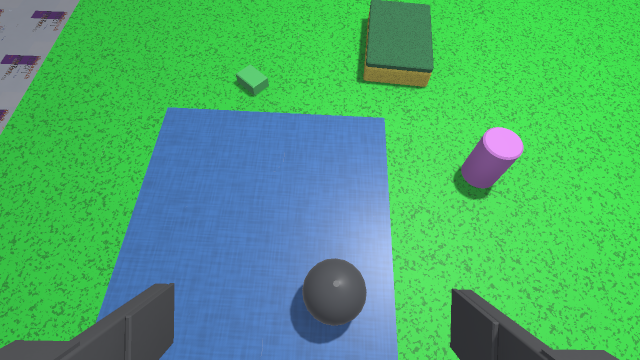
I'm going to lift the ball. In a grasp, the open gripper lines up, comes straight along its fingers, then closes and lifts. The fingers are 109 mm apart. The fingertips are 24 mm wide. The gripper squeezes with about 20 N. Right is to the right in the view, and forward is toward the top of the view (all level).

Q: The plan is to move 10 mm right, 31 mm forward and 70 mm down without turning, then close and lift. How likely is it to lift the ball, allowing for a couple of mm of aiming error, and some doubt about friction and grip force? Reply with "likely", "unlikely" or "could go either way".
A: unlikely
